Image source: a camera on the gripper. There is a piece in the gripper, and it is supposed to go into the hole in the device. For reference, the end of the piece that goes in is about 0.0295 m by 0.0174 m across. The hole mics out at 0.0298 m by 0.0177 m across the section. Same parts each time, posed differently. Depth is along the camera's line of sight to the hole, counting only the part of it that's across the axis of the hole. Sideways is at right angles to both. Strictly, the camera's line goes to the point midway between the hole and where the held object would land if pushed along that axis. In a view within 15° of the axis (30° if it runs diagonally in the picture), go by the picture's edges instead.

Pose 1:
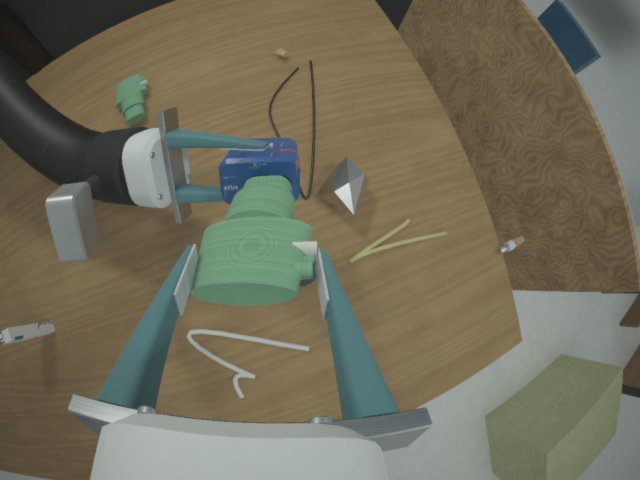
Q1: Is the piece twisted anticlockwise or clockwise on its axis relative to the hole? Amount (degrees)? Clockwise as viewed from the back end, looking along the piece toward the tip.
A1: 5° anticlockwise
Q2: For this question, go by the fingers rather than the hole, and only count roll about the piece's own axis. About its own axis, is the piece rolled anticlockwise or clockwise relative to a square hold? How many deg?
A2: 9° anticlockwise
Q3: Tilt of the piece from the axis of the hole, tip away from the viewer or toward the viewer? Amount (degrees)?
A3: 8° toward
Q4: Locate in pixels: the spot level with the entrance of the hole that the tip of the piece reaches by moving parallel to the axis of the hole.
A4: (268, 182)

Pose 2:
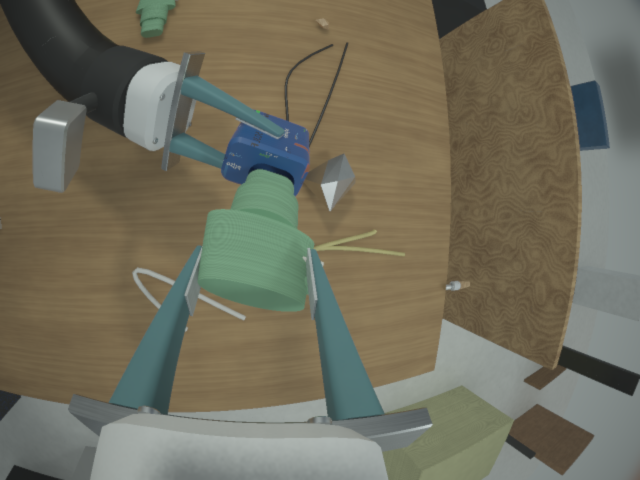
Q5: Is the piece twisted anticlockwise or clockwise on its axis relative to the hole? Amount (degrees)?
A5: 0°
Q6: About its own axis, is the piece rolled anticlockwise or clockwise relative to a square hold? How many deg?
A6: 17° clockwise
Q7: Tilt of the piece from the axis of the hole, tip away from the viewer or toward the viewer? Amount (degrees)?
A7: 0°
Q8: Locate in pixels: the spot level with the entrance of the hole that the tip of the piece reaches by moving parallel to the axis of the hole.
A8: (271, 179)

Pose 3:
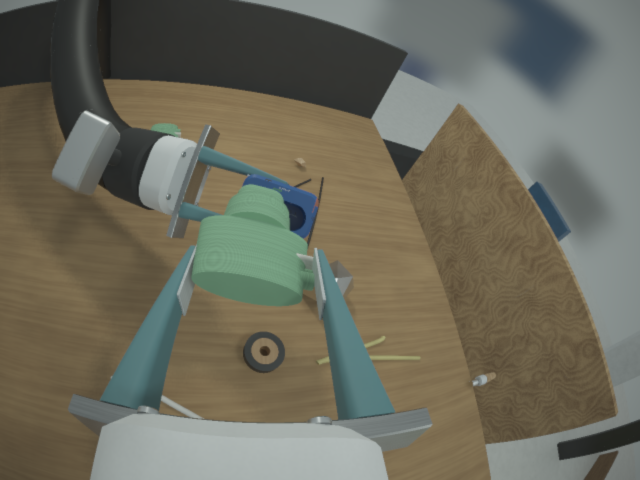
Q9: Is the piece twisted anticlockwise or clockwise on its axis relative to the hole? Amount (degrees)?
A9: 3° anticlockwise
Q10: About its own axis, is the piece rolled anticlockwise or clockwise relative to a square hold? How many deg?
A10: 13° clockwise
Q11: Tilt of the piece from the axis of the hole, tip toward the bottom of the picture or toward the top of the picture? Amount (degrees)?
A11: 30° up
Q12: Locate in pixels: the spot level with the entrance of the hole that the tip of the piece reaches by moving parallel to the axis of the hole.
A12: (260, 199)

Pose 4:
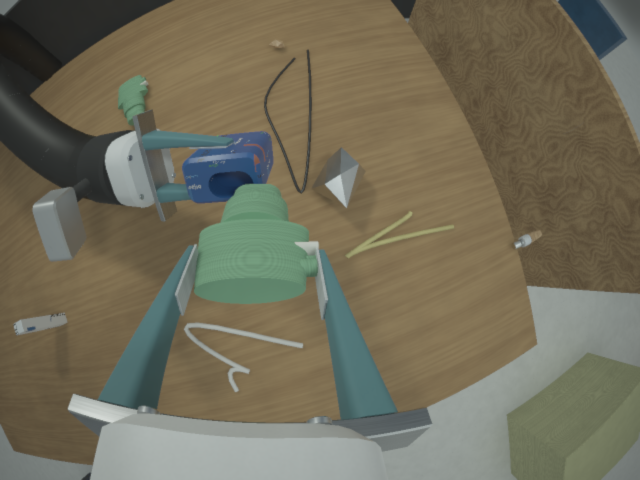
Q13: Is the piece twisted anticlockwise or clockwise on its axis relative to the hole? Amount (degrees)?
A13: 5° clockwise
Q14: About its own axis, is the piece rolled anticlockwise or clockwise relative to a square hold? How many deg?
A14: 3° anticlockwise
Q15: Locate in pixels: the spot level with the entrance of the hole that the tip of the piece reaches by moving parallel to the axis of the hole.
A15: (258, 194)

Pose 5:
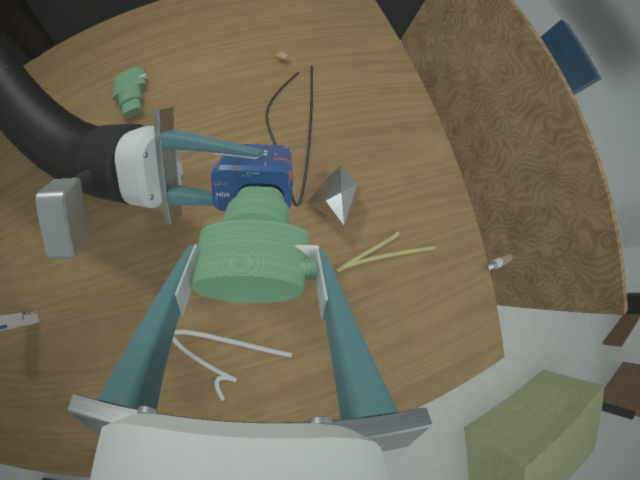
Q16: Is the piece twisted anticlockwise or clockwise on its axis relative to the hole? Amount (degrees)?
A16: 0°
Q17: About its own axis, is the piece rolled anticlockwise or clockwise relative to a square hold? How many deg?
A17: 0°
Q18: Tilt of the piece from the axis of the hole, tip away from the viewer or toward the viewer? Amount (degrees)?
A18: 0°
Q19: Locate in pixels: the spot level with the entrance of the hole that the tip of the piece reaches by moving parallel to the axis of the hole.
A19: (260, 196)

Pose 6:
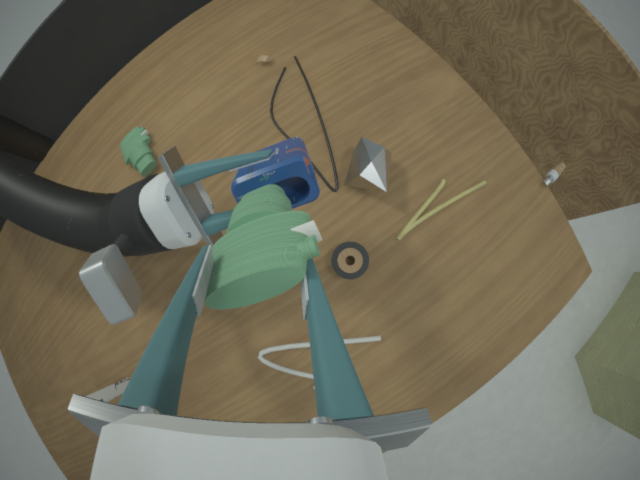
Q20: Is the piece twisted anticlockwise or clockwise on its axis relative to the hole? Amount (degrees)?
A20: 2° anticlockwise
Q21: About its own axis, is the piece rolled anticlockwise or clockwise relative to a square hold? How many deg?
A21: 26° anticlockwise
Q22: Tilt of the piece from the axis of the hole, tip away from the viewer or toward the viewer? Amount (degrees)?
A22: 0°
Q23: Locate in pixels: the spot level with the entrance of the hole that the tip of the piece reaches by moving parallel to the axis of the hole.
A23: (262, 200)

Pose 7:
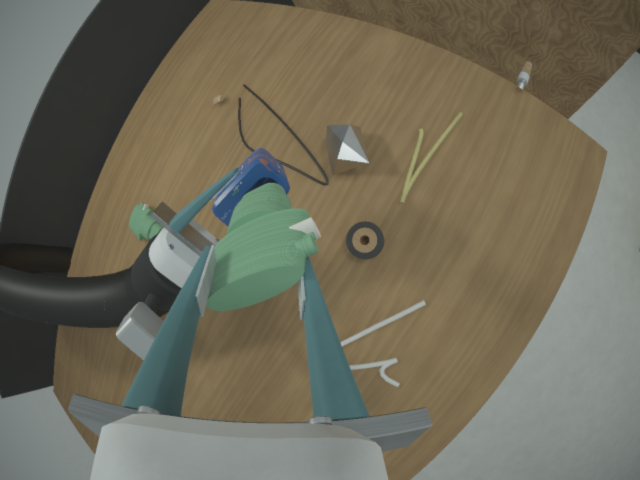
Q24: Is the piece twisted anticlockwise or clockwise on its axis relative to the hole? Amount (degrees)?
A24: 17° clockwise
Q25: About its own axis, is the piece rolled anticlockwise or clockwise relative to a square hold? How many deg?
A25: 30° anticlockwise
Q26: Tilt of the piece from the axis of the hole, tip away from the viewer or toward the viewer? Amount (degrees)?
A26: 7° toward
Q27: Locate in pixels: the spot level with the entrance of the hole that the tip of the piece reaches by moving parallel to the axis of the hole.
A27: (263, 193)

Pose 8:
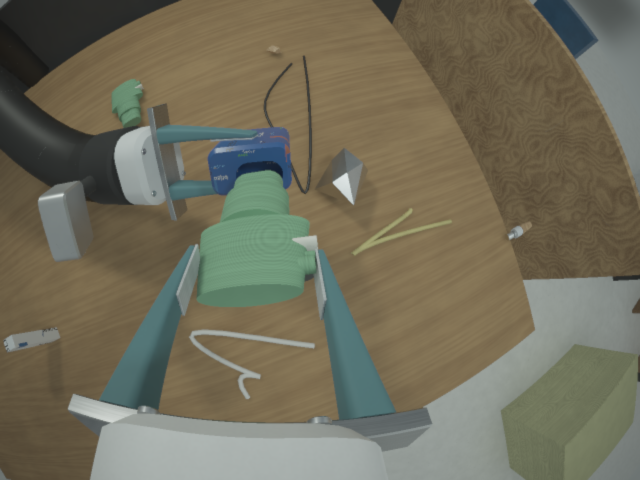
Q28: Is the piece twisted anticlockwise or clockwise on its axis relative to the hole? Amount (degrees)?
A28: 4° anticlockwise
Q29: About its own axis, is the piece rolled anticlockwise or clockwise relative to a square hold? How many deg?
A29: 11° anticlockwise
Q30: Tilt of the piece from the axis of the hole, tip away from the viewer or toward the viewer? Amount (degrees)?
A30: 11° toward
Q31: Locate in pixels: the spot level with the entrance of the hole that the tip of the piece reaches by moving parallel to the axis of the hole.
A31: (259, 179)
